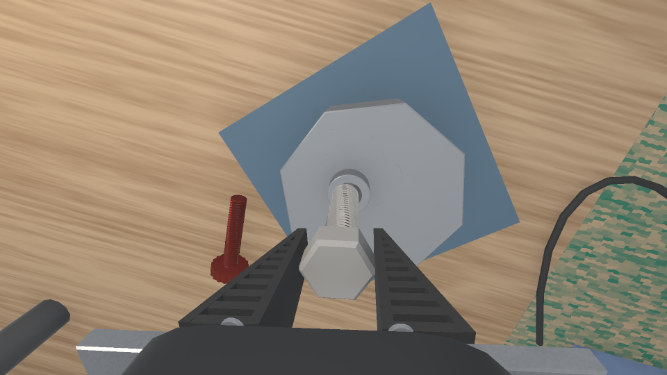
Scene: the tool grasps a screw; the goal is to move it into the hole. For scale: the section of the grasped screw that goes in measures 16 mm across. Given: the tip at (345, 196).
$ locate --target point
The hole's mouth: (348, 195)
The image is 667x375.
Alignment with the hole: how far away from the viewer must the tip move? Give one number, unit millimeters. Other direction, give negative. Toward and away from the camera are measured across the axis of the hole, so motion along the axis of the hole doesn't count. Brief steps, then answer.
Tip at (345, 196), hole at (348, 195)
Gap along the axis ≈ 20.5 mm
Pushed straight in, it lands at (347, 184)
Its miss has a component of 10.7 px toward the viewer
Scale that way ≈ 1.44 px/mm
Offset = 10.7 / 1.44 = 7.4 mm
So: 7.4

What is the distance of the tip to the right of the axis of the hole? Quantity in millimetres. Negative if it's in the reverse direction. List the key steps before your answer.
Tip at (345, 196), hole at (348, 195)
Gap along the axis ≈ 20.5 mm
Pushed straight in, it lands at (347, 184)
Its miss has a component of 2.8 px to the left
Scale that way ≈ 1.54 px/mm
Offset = 2.8 / 1.54 = 1.8 mm
So: -1.8

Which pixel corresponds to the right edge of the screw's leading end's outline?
(357, 197)

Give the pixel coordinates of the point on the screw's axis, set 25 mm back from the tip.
(343, 214)

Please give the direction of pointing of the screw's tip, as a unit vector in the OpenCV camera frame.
[0.09, -0.35, 0.93]

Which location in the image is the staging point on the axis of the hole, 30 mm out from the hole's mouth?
(346, 214)

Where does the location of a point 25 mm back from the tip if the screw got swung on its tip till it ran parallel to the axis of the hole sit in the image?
(343, 214)
